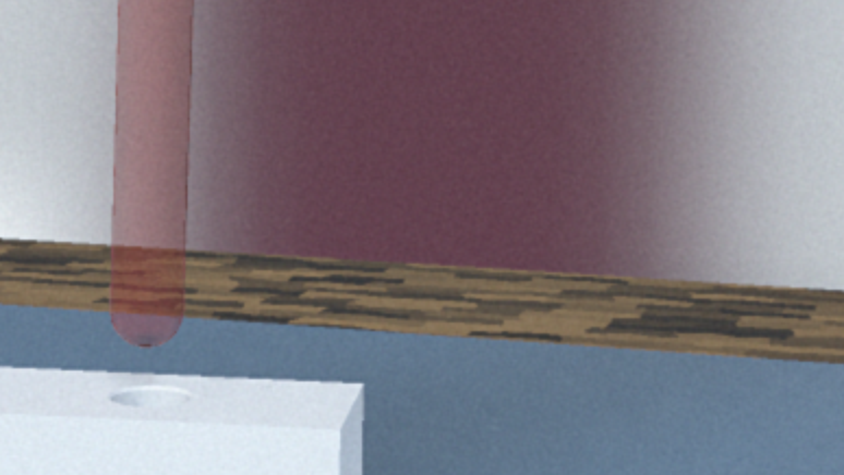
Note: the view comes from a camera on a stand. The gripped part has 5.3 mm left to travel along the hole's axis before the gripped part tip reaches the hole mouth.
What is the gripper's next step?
Shift the gripped part 0.6 mm right and 3.7 mm to the near side. Then guide it straight in.
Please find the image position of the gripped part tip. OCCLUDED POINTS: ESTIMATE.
(145, 346)
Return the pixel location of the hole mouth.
(150, 396)
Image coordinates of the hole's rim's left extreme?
(110, 396)
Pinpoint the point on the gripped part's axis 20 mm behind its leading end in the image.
(150, 183)
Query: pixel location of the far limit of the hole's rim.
(150, 386)
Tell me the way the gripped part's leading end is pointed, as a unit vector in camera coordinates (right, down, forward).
[-0.04, 0.99, 0.13]
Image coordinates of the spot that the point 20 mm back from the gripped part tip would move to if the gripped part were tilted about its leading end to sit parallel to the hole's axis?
(146, 182)
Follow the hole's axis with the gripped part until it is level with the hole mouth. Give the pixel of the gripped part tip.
(145, 388)
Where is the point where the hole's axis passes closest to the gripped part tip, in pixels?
(151, 352)
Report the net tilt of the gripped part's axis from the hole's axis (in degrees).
2
